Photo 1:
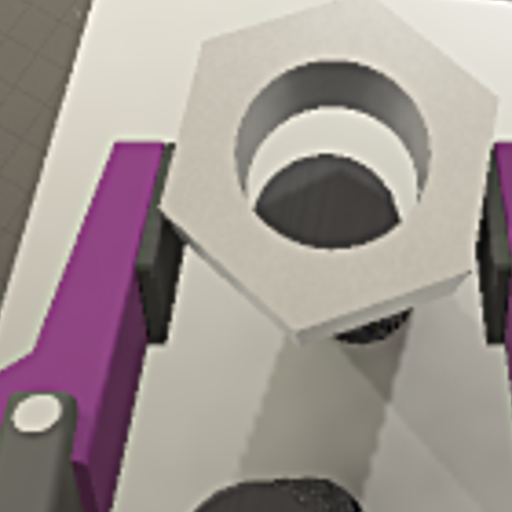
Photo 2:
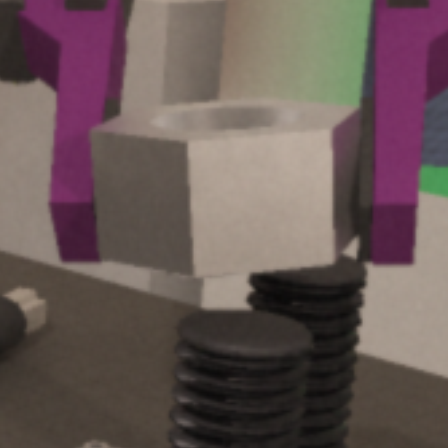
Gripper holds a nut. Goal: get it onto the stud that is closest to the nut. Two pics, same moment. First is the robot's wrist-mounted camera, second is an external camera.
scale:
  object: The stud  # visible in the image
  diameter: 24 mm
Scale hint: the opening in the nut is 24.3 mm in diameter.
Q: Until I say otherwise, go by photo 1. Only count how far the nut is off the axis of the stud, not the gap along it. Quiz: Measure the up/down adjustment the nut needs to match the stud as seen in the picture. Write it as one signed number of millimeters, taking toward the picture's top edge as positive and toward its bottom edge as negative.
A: -2.0 mm
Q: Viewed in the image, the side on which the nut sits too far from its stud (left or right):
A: Right
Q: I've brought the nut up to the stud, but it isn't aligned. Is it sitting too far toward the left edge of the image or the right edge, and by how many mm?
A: The right edge, 3.2 mm
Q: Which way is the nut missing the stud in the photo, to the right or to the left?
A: It's missing it to the right.
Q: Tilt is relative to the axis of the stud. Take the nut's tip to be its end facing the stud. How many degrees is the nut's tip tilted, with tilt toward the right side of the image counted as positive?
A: -7.5°
